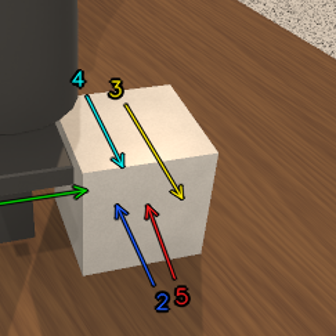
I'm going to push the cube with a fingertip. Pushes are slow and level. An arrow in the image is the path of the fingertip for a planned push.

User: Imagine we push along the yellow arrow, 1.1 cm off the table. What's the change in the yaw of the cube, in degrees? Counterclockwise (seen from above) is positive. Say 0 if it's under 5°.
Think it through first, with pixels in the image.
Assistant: The push goes from (125, 105) to (181, 198).
In the image, it goes mostly down.
The center of mass is at (127, 177). Projected to the push's height, it's at (126, 203).
The push's line passes right of the center of mass.
Pushing down, right of the center of mass, turns it clockwise.
Answer: -36
